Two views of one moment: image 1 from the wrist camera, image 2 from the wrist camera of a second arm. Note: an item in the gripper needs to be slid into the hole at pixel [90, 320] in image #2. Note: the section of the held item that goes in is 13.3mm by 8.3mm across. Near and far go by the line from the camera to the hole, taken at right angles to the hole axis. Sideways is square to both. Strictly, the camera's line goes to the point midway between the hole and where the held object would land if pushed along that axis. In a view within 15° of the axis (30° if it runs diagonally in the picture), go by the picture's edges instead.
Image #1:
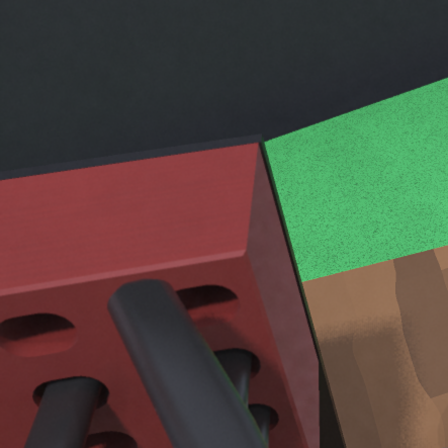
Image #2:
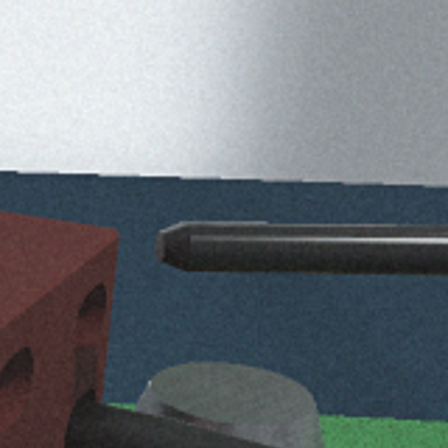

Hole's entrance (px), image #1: [201, 306]
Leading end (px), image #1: [136, 290]
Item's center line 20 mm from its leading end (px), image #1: [163, 340]
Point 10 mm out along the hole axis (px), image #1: [196, 335]
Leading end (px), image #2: [159, 246]
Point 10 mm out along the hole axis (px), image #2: [141, 330]
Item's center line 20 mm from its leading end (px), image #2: [276, 248]
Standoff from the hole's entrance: 13.4 mm
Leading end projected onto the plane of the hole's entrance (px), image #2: [86, 235]
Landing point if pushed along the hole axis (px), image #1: [147, 252]
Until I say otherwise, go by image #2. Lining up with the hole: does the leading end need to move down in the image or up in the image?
Down
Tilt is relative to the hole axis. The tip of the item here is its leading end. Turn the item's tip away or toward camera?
away
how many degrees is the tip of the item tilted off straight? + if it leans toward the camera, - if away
+24°
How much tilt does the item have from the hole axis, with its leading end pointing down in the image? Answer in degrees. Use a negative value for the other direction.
9
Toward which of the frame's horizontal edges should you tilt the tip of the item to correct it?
Toward the top edge
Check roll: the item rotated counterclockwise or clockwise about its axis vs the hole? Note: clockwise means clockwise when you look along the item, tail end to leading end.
Clockwise
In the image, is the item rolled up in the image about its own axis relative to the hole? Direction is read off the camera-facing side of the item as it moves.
Yes
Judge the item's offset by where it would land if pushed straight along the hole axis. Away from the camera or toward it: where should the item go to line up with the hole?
Away from it
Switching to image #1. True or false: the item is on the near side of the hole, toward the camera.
True
